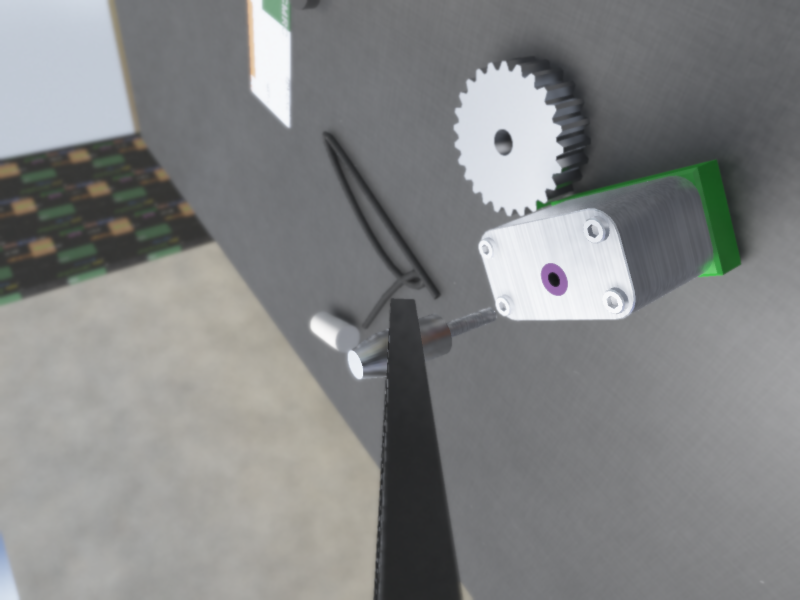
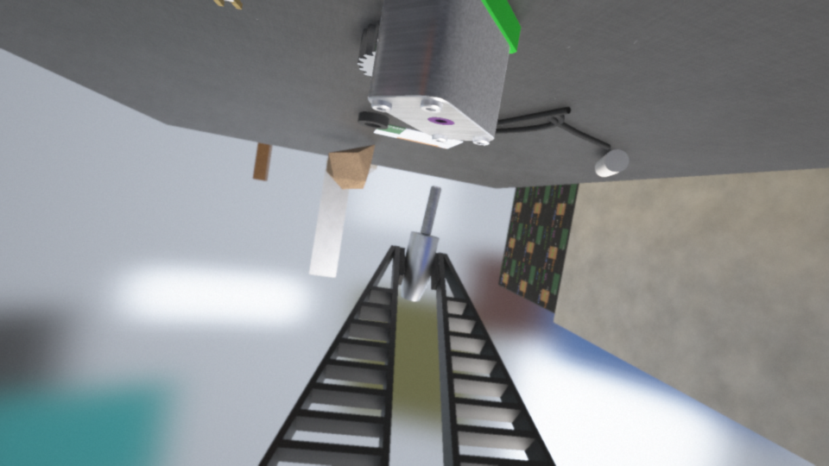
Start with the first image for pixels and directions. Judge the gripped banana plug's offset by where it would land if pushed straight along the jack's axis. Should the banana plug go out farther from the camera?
No

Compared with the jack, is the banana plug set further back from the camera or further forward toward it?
Further back

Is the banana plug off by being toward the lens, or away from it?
Away from the lens, 2.0 mm.

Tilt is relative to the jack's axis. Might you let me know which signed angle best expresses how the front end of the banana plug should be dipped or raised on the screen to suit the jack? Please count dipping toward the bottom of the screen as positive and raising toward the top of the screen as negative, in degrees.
-4°

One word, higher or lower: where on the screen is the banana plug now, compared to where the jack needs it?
lower

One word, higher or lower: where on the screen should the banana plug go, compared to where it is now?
higher

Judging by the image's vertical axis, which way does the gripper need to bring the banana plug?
Up
